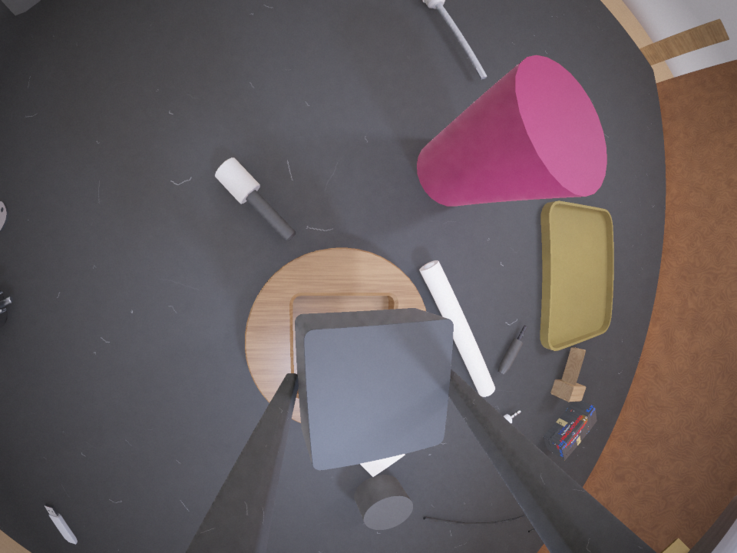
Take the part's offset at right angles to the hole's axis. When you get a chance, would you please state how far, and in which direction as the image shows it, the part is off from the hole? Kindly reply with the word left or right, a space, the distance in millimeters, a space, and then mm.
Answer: left 2 mm
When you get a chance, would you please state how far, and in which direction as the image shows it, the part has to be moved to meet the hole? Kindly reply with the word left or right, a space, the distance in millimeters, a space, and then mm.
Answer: right 2 mm
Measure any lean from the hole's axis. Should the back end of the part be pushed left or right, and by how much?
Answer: Left, 2°
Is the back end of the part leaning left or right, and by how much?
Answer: Right, 2°
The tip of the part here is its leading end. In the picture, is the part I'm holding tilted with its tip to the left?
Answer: Yes
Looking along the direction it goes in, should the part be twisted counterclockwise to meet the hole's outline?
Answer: No.
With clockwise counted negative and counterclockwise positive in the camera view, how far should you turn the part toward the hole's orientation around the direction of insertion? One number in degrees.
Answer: -2°
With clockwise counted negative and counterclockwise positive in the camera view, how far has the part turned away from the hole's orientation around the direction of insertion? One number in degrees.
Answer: +2°
